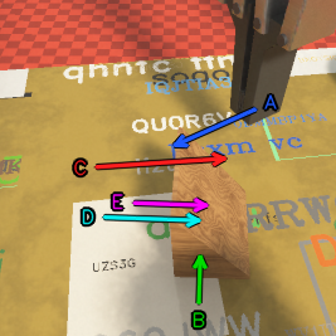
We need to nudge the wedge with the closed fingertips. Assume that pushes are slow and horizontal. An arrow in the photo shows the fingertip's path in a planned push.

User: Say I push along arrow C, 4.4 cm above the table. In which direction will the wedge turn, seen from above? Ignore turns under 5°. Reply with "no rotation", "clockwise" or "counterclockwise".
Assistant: clockwise
